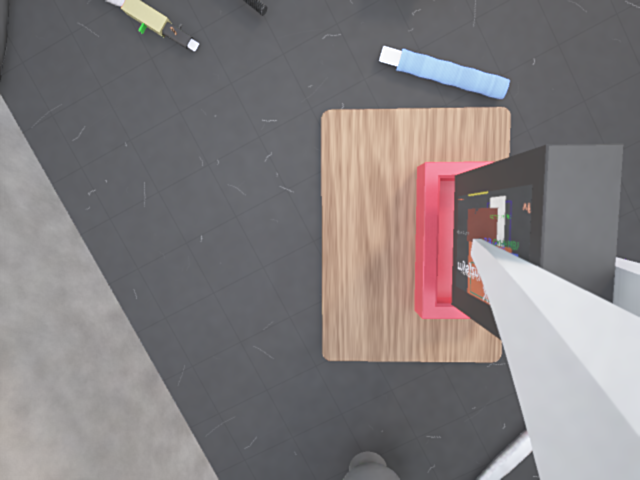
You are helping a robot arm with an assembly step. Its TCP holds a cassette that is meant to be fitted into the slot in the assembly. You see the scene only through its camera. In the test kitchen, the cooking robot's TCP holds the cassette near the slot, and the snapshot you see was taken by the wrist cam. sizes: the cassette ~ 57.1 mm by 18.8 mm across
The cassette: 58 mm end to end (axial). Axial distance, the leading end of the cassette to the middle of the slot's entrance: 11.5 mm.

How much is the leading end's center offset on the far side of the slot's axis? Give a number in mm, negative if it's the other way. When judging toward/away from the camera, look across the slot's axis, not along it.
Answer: 0
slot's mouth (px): (463, 241)

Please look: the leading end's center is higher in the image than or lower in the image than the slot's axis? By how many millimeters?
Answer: 1 mm higher

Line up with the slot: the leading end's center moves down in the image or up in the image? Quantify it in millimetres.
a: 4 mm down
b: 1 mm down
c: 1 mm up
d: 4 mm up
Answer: b
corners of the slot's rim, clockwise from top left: (441, 177), (489, 177), (484, 304), (438, 304)
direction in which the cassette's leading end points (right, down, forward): [0.03, -0.07, 1.00]

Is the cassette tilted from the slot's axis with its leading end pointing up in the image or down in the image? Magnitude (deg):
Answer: 0.0°
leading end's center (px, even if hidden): (474, 240)

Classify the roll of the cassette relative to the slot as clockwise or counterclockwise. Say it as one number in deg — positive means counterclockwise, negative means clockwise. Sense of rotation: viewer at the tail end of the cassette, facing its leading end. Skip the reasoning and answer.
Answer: 0.0
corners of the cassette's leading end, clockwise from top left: (455, 176), (497, 175), (492, 303), (451, 303)
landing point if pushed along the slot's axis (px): (462, 238)
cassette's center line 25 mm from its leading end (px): (506, 246)
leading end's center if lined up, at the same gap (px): (474, 244)
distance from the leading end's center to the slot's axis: 1 mm
